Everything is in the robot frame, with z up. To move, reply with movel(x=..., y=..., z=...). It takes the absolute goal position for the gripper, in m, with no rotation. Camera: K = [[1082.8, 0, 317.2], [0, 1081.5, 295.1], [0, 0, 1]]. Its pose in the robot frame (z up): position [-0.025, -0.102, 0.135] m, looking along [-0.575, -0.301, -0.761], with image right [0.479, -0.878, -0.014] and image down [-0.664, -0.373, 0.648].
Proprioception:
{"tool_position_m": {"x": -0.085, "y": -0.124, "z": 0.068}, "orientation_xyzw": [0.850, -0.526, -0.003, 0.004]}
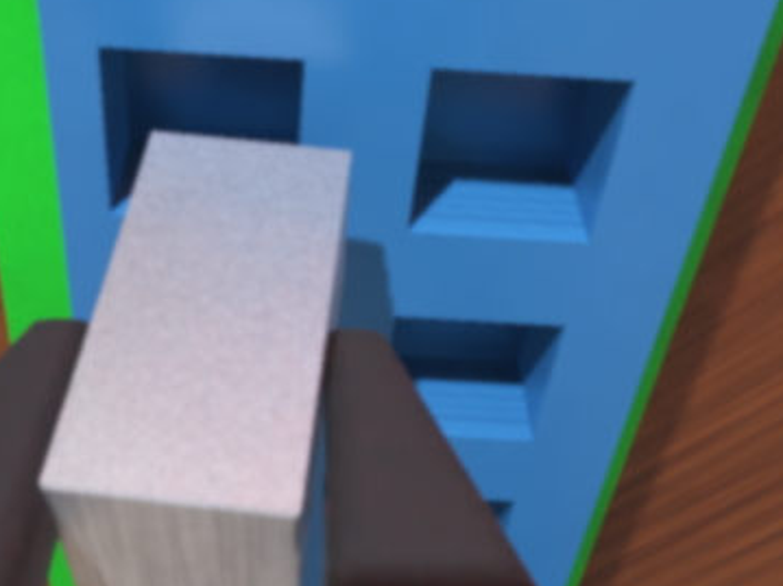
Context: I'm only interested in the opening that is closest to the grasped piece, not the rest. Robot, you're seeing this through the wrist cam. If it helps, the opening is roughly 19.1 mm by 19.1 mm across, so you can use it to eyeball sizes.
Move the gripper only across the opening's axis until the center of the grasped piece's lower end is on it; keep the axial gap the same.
movel(x=-0.084, y=-0.118, z=0.068)
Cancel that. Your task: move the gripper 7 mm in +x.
movel(x=-0.078, y=-0.124, z=0.068)
